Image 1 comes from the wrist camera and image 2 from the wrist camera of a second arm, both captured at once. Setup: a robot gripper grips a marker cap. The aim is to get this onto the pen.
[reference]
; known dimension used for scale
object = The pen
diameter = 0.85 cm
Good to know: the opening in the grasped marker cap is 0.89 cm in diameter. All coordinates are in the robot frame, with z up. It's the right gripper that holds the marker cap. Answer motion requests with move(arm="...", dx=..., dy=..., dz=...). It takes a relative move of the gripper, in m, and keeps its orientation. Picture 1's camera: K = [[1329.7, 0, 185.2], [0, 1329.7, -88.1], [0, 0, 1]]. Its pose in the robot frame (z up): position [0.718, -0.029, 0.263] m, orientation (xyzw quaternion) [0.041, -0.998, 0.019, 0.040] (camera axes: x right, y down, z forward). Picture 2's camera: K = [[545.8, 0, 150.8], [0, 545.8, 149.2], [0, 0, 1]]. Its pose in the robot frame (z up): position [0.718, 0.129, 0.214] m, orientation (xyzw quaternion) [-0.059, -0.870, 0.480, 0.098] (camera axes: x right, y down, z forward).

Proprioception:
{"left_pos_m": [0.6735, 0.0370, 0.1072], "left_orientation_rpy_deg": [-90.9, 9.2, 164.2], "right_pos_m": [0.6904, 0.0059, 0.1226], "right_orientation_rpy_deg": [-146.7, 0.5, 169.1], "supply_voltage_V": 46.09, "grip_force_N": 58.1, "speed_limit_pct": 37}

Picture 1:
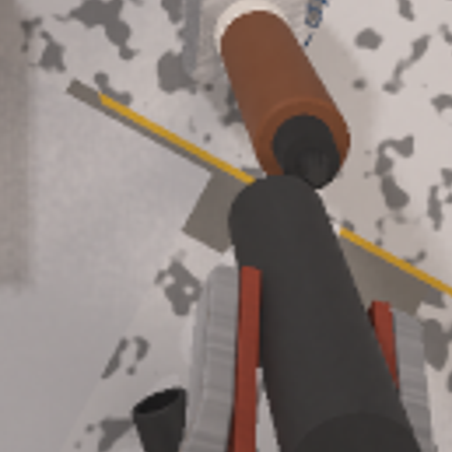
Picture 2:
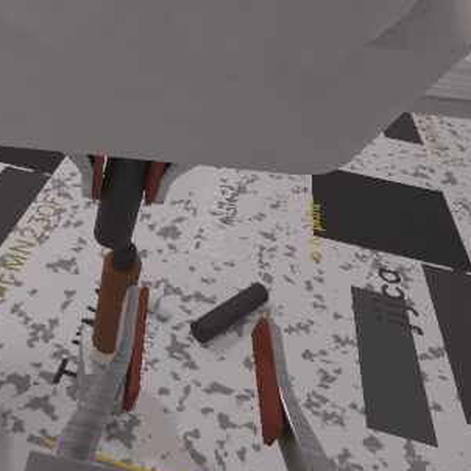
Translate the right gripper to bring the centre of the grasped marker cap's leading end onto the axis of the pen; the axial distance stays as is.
move(arm="right", dx=-0.0059, dy=-0.0030, dz=0.0006)
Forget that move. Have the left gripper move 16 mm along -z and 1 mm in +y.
move(arm="left", dx=0.0000, dy=0.0010, dz=-0.0160)
